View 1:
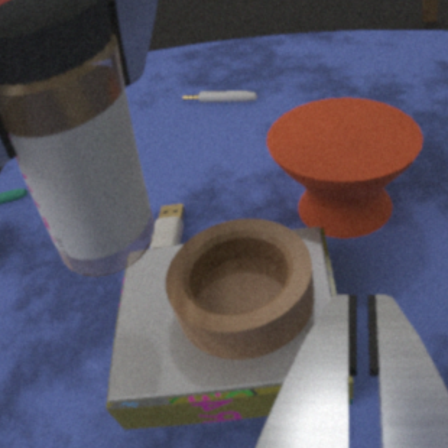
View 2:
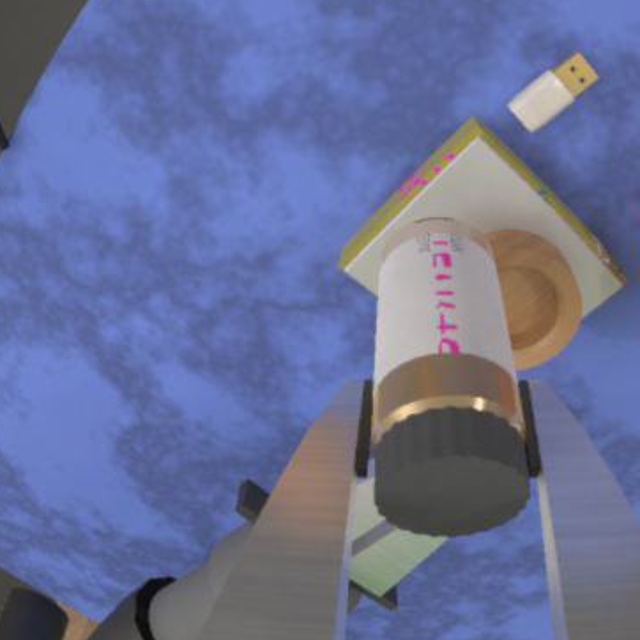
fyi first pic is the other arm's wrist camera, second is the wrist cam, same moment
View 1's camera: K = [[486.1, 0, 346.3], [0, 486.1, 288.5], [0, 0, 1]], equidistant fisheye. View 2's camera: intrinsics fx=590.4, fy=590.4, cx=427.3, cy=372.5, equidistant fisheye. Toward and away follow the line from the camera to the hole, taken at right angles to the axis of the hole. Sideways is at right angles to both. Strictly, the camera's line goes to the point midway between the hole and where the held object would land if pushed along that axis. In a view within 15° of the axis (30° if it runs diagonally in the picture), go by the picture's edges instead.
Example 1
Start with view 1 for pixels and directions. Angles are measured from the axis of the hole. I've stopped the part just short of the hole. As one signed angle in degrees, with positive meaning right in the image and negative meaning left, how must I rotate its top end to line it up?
-4.5°
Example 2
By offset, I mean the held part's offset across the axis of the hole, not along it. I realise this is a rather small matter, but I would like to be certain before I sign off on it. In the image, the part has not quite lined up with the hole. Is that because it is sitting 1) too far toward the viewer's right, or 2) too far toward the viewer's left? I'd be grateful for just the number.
2
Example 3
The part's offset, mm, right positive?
-38.0 mm
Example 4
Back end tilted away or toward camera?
toward
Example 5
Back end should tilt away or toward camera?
away
